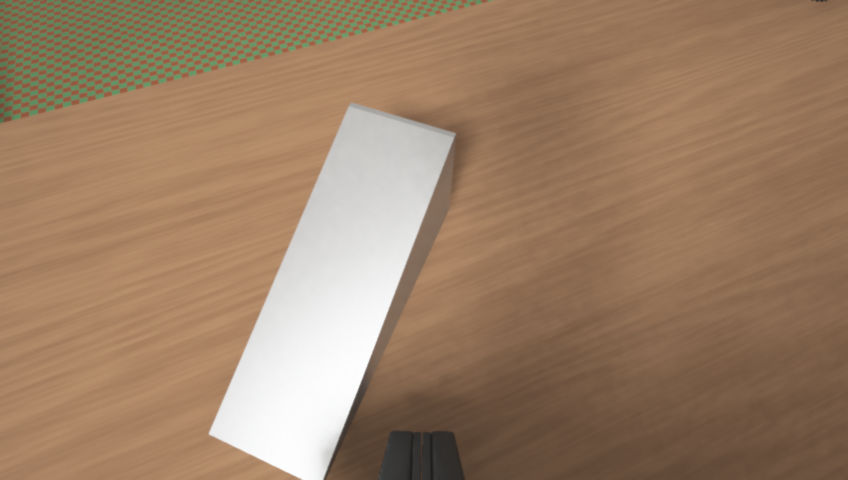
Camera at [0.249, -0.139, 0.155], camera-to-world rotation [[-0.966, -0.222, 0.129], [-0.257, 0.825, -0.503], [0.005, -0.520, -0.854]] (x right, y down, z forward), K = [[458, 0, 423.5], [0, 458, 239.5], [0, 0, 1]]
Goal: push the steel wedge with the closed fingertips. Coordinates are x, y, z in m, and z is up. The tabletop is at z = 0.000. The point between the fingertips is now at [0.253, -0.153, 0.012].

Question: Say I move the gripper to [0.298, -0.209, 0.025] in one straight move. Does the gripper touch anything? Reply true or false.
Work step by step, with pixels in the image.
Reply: Path of the gripper's tip: [421, 461] to [335, 236]
Height above the table: 0.012 m to 0.025 m
After 0.026 m, a finger hits the steel wedge at [358, 386].
Answer: true

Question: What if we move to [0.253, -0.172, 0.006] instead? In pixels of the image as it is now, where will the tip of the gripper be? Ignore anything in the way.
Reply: [437, 397]

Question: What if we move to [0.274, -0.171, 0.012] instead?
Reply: [371, 378]

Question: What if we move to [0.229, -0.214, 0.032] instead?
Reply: [549, 261]

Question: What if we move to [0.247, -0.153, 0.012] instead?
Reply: [441, 466]
